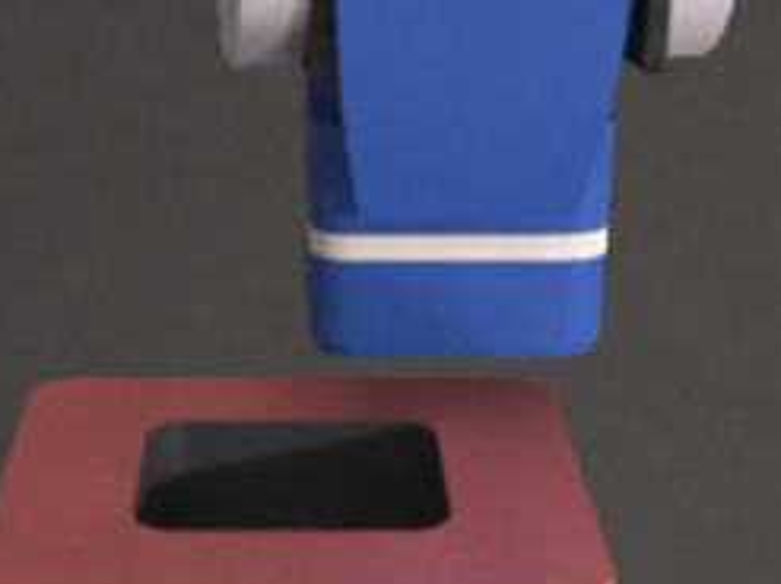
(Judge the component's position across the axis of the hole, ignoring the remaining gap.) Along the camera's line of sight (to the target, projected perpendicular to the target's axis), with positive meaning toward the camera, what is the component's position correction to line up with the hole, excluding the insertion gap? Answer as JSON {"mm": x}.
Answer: {"mm": 10.0}
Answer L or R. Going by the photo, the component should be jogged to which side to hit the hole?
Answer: L
